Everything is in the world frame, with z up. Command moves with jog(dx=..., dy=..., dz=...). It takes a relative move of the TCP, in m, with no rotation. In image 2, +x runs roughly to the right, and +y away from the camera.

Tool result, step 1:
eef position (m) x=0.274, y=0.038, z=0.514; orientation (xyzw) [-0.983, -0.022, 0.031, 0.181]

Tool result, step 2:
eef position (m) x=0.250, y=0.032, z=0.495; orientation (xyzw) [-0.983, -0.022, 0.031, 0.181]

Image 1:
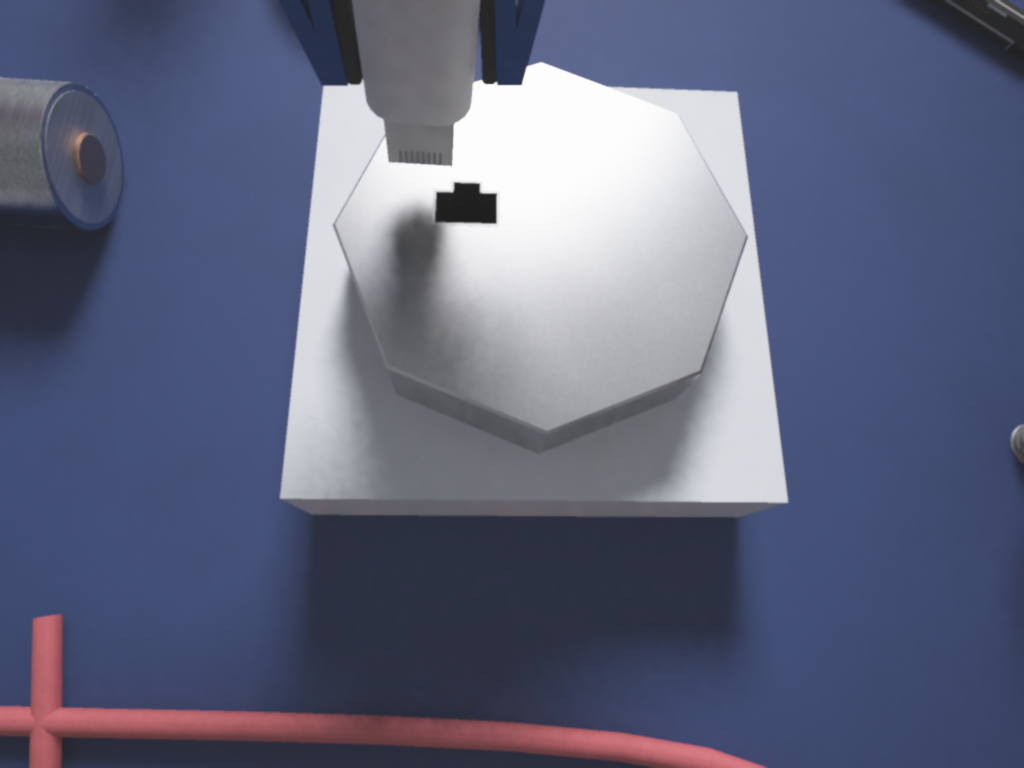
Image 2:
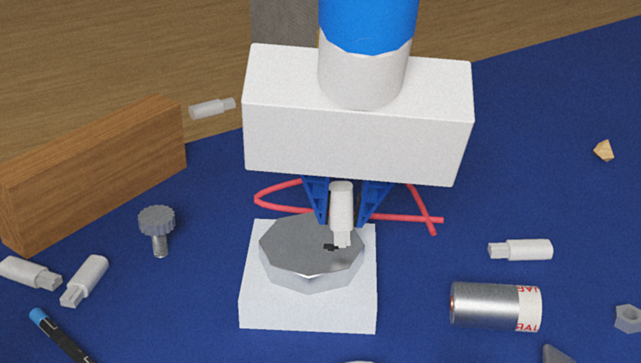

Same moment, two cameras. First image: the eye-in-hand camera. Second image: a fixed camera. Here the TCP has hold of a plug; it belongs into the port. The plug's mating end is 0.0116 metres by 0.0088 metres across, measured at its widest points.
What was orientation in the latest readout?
[-0.983, -0.022, 0.031, 0.181]
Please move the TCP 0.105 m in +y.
jog(dx=0.000, dy=0.105, dz=0.000)
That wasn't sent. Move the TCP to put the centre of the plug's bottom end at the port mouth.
jog(dx=-0.009, dy=0.006, dz=-0.009)
